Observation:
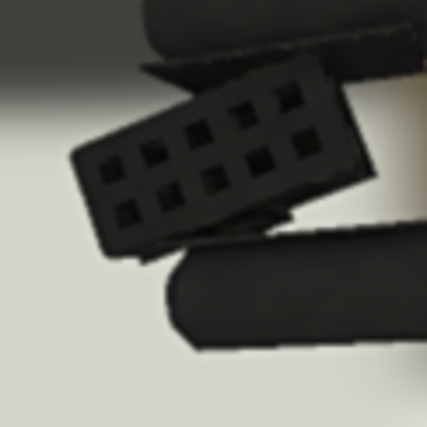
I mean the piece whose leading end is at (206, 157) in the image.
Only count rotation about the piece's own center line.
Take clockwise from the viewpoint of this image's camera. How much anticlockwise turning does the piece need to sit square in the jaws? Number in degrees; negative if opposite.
-16

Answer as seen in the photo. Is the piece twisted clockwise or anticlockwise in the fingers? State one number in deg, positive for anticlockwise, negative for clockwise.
16
